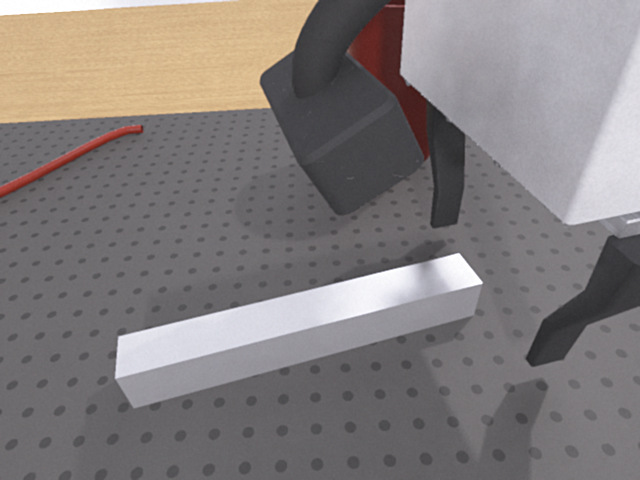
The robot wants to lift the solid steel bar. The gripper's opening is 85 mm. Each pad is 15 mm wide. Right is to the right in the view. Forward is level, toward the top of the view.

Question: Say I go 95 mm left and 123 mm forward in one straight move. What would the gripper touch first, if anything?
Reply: The solid steel bar
